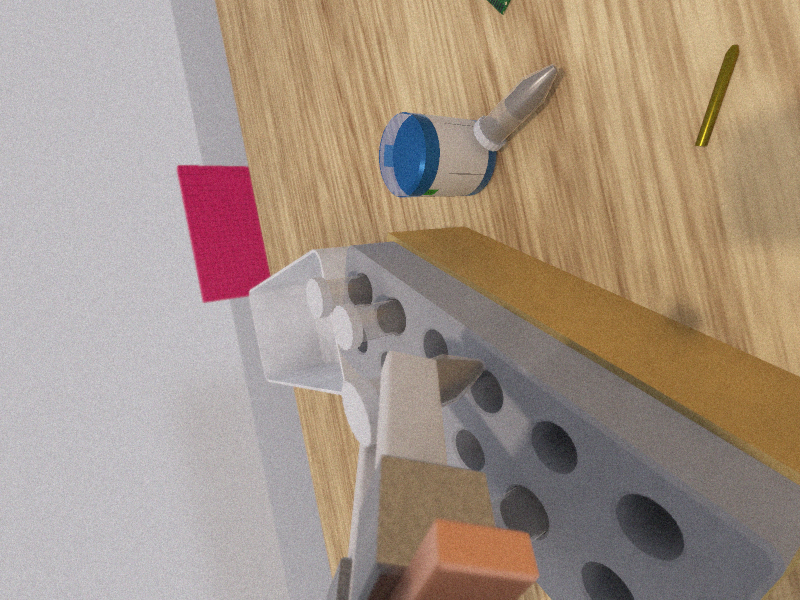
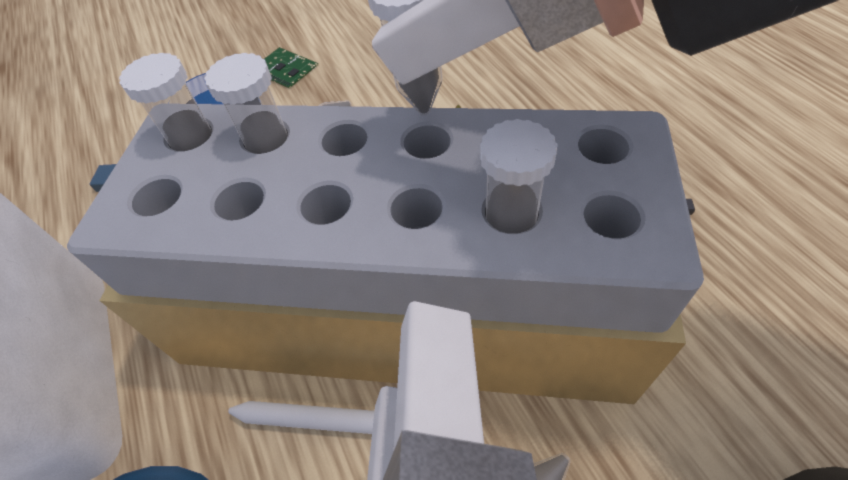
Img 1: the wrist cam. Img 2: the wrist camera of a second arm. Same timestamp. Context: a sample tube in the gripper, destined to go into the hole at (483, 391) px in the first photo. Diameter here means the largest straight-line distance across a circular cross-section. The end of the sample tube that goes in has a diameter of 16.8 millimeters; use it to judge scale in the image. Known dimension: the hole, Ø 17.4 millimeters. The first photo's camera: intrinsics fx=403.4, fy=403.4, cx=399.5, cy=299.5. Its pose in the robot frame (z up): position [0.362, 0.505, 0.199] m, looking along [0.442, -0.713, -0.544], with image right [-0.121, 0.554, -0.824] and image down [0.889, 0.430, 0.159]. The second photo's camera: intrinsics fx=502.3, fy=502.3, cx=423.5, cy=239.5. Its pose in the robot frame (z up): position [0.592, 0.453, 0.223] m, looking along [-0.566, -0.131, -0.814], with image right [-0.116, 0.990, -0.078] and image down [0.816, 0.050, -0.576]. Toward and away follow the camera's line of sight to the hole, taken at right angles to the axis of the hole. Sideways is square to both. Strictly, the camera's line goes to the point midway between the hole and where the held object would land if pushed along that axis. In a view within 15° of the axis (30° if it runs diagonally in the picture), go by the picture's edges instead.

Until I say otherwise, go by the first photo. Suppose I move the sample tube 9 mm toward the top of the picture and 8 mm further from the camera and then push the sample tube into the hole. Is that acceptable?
No. That move goes the wrong way. Swing the sample tube's rear end 6 deg nearer to the camera, pivoting on its leading end. Move the sample tube 9 mm toward the bottom of the picture and 8 mm further from the camera. Then push it straight in.
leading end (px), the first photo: (481, 364)
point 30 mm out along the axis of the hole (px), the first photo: (421, 416)
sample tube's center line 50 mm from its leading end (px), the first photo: (359, 412)
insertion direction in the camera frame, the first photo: [0.82, -0.16, 0.54]
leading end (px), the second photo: (424, 111)
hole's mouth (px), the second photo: (426, 139)
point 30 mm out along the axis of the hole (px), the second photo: (419, 69)
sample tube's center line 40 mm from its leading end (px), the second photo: (407, 18)
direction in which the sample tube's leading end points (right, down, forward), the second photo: [0.13, 0.50, 0.86]
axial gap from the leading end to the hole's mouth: 3 mm
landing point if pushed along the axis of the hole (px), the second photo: (425, 117)
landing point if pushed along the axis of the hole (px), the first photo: (486, 363)
